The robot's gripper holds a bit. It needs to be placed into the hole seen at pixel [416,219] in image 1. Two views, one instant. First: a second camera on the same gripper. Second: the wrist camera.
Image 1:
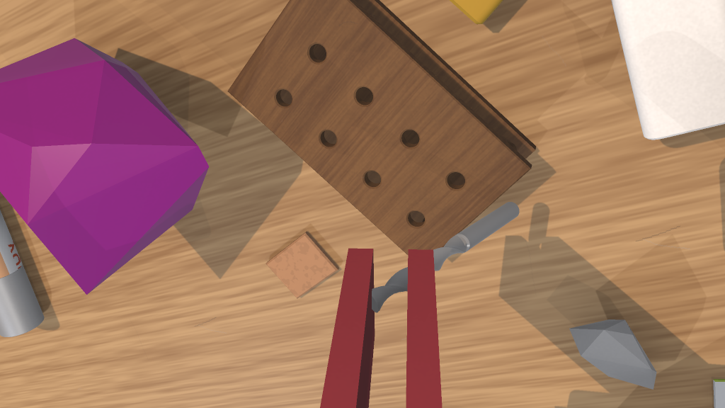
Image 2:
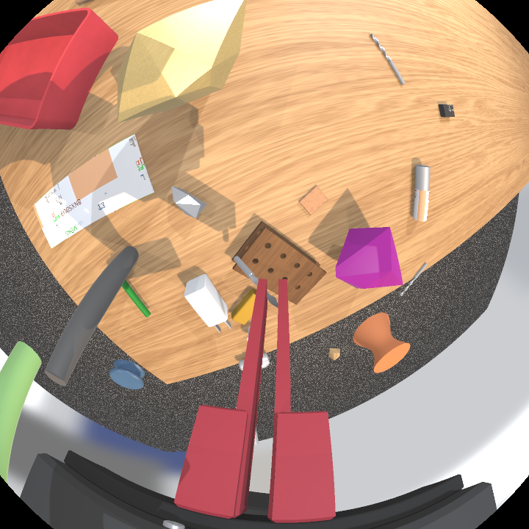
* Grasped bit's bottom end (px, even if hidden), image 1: (512, 209)
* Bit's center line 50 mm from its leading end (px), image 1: (411, 276)
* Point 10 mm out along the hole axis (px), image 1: (407, 234)
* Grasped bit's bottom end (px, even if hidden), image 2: (236, 258)
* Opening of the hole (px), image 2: (268, 245)
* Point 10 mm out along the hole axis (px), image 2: (270, 251)
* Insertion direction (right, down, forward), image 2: [-0.18, -0.48, 0.86]
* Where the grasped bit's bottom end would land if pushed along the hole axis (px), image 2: (236, 257)
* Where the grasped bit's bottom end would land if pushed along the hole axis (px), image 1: (512, 206)

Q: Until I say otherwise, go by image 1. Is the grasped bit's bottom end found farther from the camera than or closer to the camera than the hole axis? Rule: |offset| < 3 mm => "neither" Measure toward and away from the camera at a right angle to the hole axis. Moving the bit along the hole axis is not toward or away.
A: Closer

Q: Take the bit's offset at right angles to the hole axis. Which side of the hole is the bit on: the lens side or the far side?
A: the lens side

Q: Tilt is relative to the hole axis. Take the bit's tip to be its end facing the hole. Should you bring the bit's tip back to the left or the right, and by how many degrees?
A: The left, 19°

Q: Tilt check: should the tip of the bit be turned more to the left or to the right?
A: left
